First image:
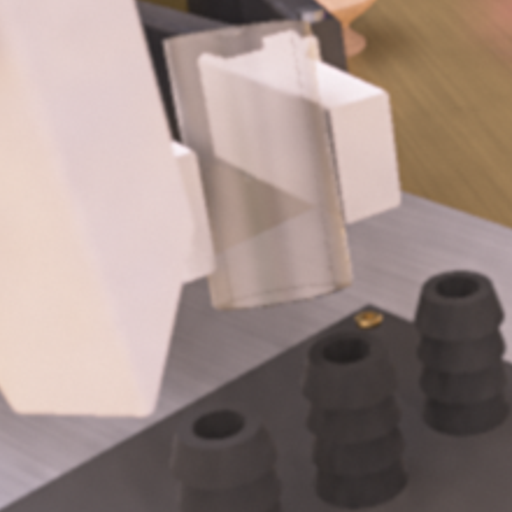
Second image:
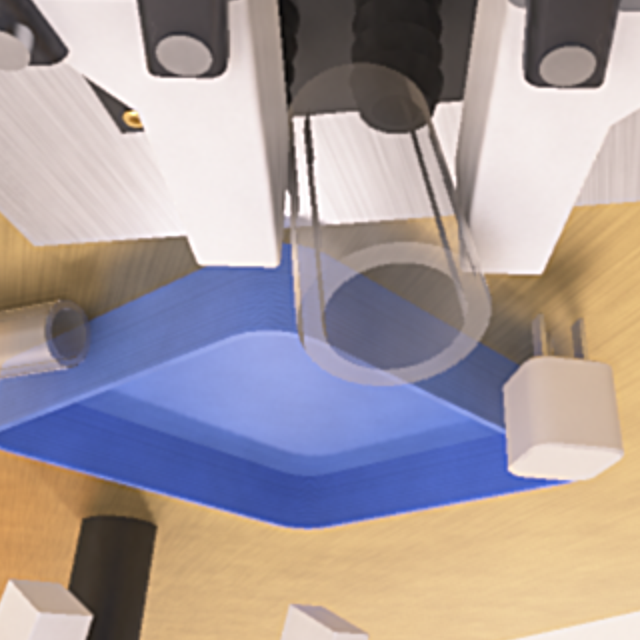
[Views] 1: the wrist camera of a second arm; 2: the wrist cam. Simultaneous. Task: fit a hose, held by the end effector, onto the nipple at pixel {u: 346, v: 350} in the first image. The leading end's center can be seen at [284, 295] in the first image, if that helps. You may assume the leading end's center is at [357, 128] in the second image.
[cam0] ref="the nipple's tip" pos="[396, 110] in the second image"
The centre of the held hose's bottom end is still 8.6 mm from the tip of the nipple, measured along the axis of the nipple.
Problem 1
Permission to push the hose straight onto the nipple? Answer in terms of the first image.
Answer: No. Swing the hose's back end 3° right and 22° toward the camera, pivoting on its leading end. Shift the hose 8.0 mm right and 3.1 mm toward the camera. Then guide it straight on.

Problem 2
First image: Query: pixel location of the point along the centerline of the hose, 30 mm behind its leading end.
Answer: [246, 87]

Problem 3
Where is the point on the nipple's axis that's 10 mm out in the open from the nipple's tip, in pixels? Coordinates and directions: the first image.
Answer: [340, 290]

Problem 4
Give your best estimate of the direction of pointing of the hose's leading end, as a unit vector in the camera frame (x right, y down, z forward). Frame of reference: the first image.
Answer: [0.15, 0.98, 0.15]

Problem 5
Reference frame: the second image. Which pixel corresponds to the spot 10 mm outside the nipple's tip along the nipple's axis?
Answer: [395, 164]

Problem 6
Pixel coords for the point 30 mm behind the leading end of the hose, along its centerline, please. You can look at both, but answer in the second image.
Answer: [385, 269]

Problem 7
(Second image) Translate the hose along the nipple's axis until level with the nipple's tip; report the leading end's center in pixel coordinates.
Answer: [359, 80]

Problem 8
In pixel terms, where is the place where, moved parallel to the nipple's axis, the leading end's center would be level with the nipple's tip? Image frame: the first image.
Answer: [290, 347]
